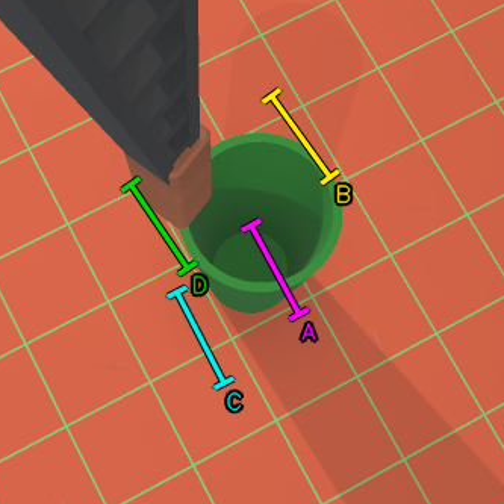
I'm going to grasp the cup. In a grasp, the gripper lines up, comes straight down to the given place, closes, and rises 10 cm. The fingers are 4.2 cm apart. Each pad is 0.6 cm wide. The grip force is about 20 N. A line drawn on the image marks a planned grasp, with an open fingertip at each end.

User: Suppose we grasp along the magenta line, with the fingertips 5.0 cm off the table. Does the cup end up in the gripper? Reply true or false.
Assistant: true
